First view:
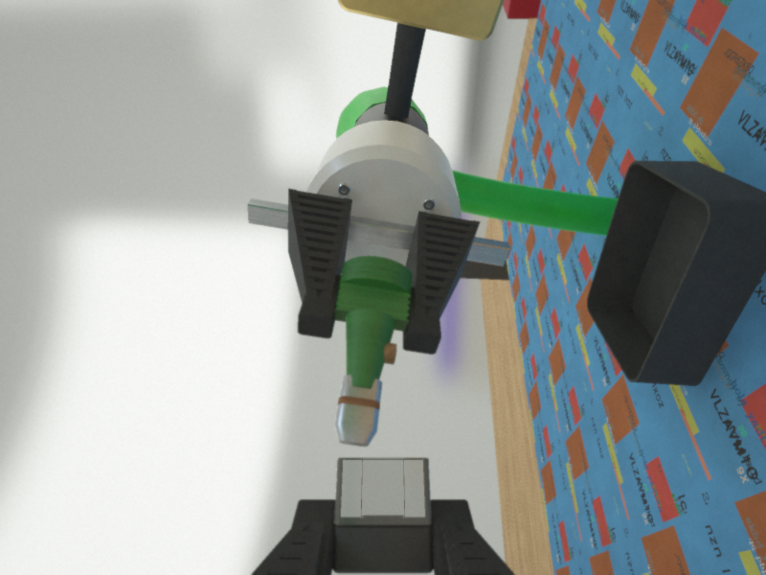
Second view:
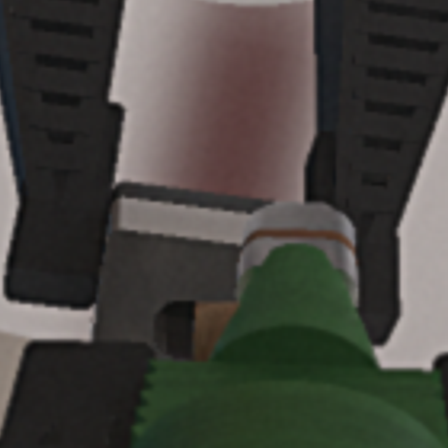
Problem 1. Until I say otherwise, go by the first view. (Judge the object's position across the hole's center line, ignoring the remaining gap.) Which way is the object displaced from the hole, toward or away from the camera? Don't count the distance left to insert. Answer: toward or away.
toward
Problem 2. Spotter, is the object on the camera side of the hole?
Yes
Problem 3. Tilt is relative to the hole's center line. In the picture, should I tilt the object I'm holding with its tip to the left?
No
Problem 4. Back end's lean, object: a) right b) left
a
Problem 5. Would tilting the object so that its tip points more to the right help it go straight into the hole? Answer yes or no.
yes
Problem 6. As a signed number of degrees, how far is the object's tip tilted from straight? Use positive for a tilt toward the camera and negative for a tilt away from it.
+9.9°
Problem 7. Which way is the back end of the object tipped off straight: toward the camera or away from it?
The back end is tipped away from the camera.
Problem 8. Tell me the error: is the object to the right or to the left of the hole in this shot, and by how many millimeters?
To the left, 7.6 millimeters
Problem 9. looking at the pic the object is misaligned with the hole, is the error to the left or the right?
to the left
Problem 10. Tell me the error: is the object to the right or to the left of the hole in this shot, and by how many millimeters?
To the left, 7.6 millimeters
